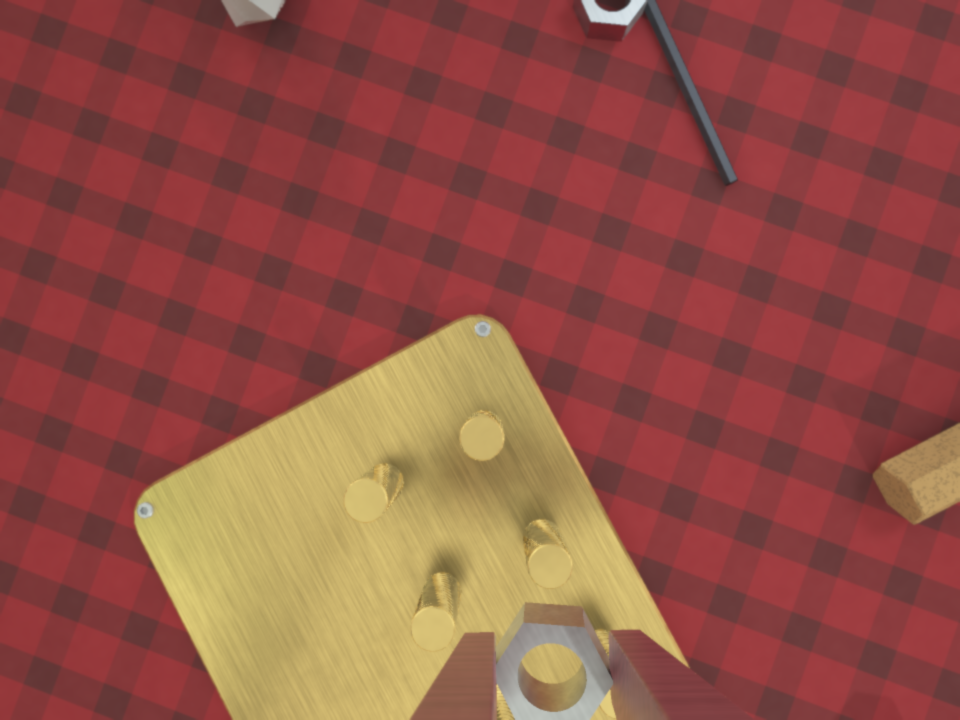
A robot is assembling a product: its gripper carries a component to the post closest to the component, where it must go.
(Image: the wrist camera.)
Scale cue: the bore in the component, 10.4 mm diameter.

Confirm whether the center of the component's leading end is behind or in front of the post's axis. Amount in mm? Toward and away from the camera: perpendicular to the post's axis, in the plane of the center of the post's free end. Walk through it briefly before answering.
Leading end at [551, 652], post at [550, 567]
Gap along the axis ≈ 33.0 mm
Pushed straight on, it lands at [538, 587]
Its miss has a component of 17.1 px away from the viewer
Scale that way ≈ 4.7 px/mm
Offset = 17.1 / 4.7 = 3.6 mm
Final answer: 3.6 mm behind
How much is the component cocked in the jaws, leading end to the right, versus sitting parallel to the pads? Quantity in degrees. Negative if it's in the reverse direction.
4
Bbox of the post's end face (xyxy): [528, 544, 572, 589]
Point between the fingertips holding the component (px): [552, 665]
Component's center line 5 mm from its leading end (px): [551, 666]
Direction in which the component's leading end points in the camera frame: [0.10, -0.01, 0.99]
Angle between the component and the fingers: 5°
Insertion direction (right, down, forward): [0.02, 0.03, 1.00]
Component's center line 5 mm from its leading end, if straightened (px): [554, 665]
